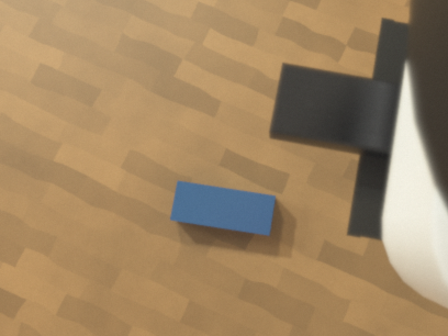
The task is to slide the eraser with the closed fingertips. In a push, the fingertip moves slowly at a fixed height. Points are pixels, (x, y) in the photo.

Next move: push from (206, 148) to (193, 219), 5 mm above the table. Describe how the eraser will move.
It slides, and turns counterclockwise by about 45° (seen from above).
